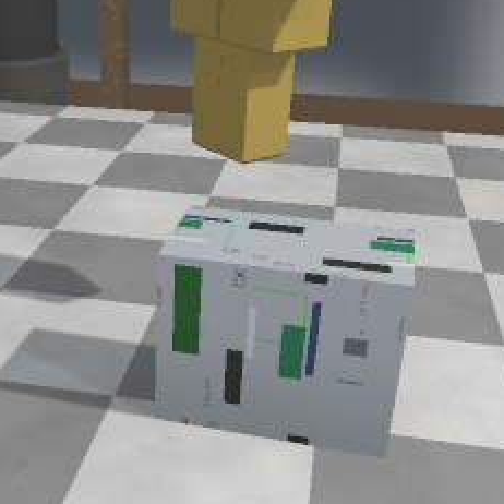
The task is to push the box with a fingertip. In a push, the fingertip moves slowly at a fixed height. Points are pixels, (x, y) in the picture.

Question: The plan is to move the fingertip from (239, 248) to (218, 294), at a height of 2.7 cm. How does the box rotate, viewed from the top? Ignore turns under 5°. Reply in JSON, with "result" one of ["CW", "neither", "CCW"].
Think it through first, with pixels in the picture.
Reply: In the picture, it goes mostly down.
The center of mass is at (283, 325). Projected to the push's height, it's at (283, 319).
The push's line passes left of the center of mass.
Pushing down, left of the center of mass, turns it counterclockwise.
Answer: {"result": "CCW"}
